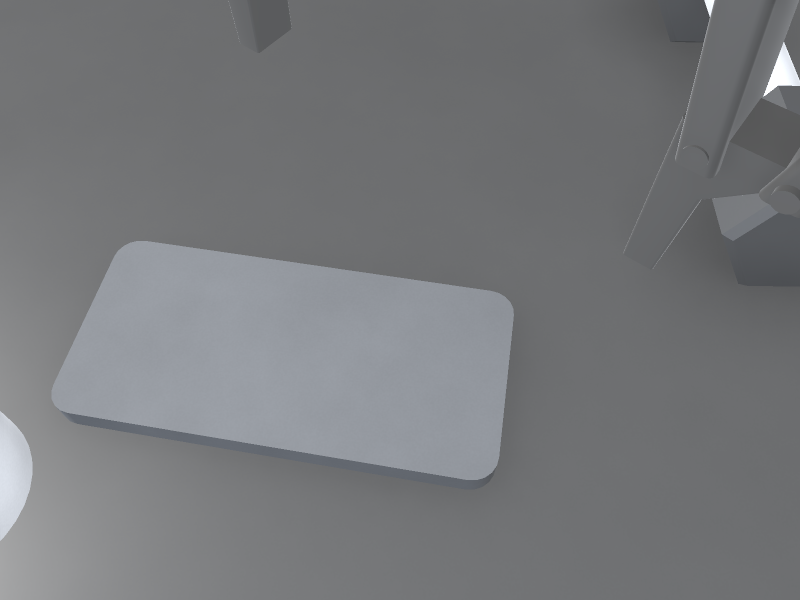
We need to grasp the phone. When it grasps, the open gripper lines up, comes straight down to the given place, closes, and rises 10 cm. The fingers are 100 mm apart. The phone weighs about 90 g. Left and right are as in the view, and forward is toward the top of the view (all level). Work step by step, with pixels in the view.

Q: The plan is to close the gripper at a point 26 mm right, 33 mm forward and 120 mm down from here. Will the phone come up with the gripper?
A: Open fingertips: (387, 234) and (602, 367)
Their height above the table: 6 mm
Way in: clear.
The fingers overlap it by 4 mm from their tips.
They meet a corner or a slope.
That's too steep for friction to hold.
Answer: No.
